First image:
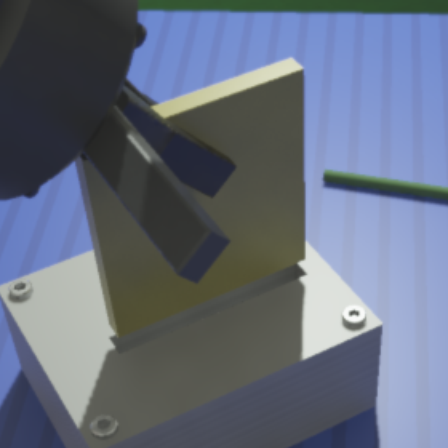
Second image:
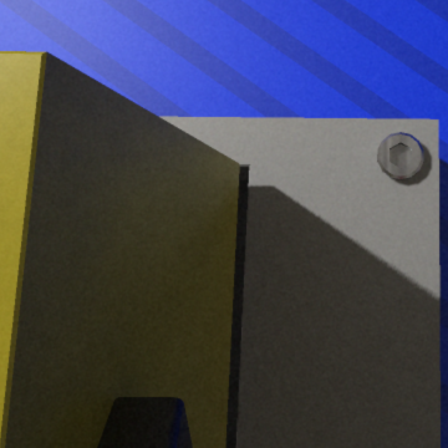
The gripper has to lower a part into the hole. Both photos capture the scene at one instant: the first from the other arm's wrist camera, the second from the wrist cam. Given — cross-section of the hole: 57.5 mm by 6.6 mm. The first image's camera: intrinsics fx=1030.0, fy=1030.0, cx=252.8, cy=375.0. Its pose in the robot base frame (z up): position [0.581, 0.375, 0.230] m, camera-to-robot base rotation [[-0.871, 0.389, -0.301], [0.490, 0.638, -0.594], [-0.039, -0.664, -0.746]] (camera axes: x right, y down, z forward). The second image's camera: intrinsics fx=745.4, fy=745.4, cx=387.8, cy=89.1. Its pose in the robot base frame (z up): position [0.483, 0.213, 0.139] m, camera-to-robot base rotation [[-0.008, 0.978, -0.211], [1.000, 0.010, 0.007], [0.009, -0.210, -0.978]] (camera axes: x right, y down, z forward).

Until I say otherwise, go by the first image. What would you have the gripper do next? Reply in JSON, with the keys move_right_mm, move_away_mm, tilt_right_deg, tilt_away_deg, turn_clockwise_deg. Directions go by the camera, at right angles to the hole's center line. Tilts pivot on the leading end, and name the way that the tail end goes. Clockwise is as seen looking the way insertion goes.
{"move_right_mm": -0.2, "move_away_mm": 0.0, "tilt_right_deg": 0, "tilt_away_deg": 0, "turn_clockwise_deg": 0}
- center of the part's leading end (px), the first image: (209, 291)
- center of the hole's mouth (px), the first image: (210, 305)
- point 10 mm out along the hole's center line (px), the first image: (208, 278)
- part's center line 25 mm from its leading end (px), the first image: (202, 219)
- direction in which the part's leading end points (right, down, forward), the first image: [0.04, 0.66, 0.75]
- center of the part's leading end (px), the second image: (206, 385)
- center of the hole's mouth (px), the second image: (214, 380)
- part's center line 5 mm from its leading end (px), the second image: (196, 393)
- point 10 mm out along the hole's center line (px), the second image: (195, 394)
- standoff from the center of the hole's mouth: 5.0 mm
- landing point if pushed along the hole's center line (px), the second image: (214, 379)
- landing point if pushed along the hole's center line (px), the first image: (211, 305)
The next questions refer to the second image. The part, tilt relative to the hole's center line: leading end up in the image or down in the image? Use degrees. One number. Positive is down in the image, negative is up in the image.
0
